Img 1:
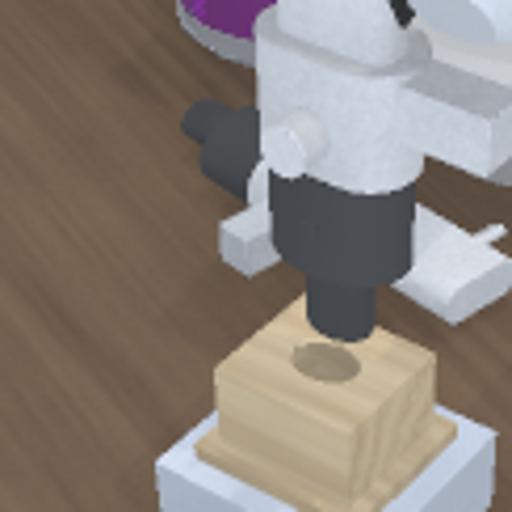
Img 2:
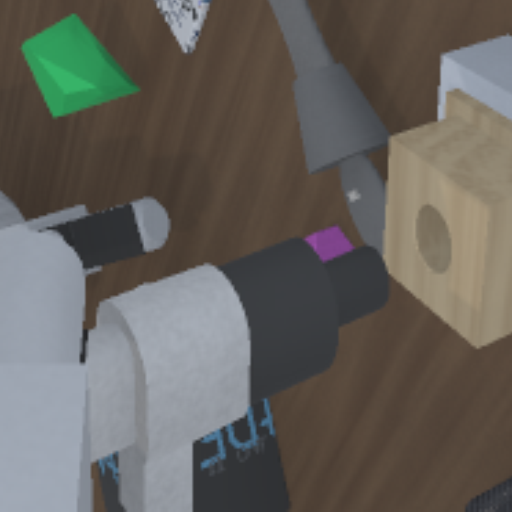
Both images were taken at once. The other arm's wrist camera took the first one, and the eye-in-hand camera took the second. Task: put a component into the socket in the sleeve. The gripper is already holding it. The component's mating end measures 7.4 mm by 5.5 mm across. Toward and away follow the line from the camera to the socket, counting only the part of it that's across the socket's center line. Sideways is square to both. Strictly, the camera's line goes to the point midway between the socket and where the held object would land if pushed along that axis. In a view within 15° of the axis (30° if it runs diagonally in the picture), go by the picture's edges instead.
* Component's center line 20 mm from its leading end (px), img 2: (219, 341)
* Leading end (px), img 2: (374, 276)
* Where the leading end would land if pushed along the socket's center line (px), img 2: (423, 256)

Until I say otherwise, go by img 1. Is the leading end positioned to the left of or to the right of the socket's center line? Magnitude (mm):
2 mm right
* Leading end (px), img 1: (340, 323)
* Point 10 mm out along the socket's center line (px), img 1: (323, 282)
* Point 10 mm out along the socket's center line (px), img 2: (360, 267)
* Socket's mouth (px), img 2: (432, 239)
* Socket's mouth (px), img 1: (325, 361)
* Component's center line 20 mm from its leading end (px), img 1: (341, 148)
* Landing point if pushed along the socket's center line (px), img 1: (341, 377)
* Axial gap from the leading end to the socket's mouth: 7 mm

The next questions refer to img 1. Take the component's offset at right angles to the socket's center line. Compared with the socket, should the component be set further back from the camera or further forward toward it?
Further back

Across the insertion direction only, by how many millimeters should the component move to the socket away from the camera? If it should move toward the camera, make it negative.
+3 mm

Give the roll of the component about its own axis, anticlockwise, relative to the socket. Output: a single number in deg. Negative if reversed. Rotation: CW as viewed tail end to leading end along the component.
0

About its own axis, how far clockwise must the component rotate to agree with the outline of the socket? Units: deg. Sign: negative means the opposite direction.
0

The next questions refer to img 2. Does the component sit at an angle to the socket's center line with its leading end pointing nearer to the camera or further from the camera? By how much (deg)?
0°

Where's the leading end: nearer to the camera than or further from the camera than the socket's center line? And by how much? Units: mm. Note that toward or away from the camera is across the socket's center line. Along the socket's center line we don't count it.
3 mm further

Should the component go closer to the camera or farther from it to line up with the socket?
Closer
